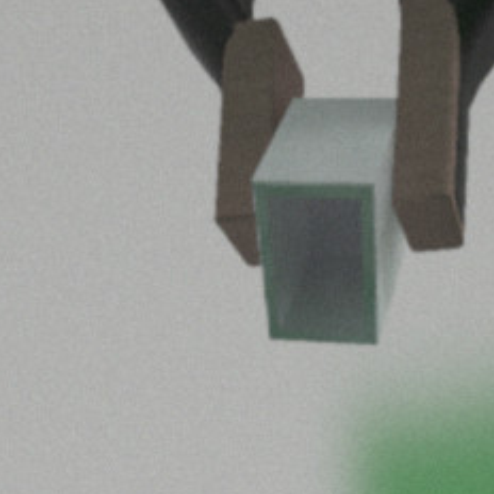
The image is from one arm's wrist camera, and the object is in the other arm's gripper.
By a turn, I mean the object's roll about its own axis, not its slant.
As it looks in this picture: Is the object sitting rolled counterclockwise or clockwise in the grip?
Clockwise
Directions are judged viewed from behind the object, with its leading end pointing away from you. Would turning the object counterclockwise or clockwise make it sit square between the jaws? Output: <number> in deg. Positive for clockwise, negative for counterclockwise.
7
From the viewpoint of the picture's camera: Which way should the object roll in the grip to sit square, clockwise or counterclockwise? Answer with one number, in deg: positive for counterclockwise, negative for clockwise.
7
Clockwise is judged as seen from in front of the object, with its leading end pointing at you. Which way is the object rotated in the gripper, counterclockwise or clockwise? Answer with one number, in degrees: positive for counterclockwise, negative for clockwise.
-7
